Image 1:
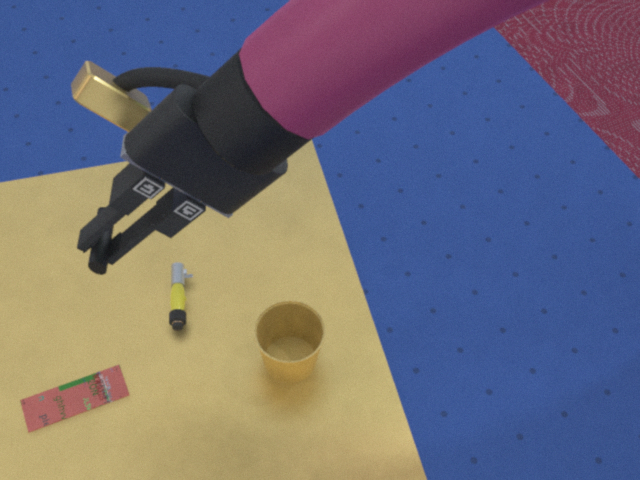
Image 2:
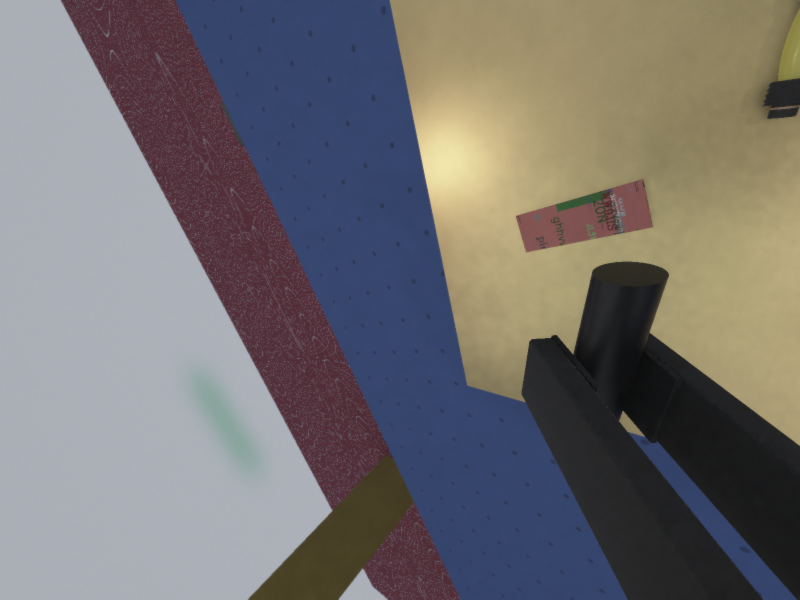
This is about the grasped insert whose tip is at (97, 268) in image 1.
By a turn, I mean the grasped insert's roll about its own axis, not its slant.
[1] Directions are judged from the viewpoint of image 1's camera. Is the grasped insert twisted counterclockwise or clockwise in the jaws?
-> clockwise
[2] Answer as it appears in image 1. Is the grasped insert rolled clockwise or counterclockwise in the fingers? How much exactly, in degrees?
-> clockwise, 24.1°
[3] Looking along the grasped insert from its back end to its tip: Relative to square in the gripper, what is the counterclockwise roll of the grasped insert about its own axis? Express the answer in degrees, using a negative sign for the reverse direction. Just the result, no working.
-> 24.1
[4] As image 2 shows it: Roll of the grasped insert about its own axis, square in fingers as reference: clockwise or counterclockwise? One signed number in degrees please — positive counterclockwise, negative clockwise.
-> 24.1
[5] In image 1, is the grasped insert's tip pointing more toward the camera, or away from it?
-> toward
